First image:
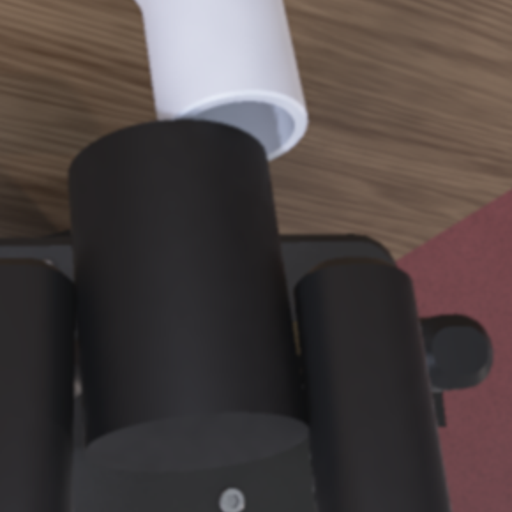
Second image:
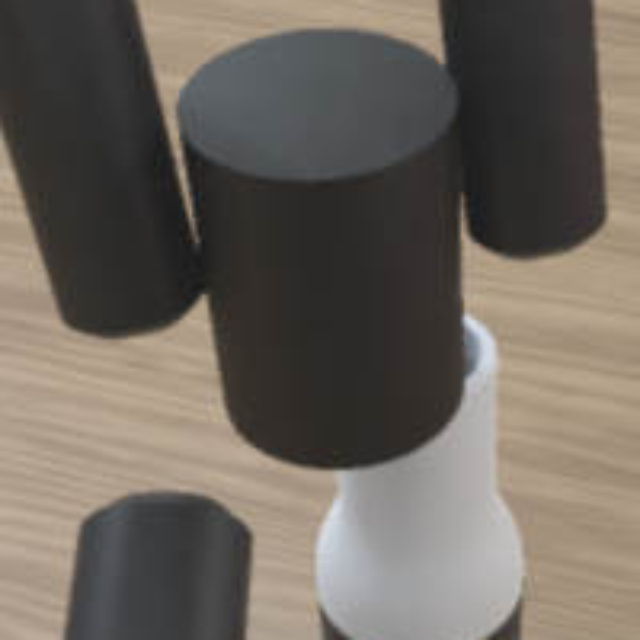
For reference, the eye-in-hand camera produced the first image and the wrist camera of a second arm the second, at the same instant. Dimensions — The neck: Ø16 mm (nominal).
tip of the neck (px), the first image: (234, 134)
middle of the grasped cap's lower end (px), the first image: (167, 168)
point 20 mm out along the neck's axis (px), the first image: (264, 305)
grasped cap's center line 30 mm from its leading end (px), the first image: (196, 435)
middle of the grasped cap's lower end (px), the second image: (345, 387)
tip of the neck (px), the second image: (413, 351)
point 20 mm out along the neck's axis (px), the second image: (407, 172)
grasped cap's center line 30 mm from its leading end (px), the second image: (318, 108)
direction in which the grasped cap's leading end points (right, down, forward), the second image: [0.00, 0.74, 0.67]
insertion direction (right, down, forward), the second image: [-0.01, 0.77, 0.64]
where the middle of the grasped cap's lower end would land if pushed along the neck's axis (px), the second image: (345, 392)
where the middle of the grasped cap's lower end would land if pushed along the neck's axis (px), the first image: (166, 162)
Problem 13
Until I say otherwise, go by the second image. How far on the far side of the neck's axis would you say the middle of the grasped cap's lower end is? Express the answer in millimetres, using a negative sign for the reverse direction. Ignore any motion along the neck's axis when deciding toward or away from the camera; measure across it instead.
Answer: -6
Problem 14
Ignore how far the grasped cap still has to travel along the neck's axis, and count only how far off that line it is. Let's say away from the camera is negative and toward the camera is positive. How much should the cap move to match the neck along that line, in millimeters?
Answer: -6 mm
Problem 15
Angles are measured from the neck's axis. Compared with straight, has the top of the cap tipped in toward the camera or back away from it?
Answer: It has tipped 2.5 degrees in toward the camera.
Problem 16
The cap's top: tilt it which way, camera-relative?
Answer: Away from the camera.
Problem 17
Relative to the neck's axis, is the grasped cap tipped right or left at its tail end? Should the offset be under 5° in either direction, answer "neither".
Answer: neither
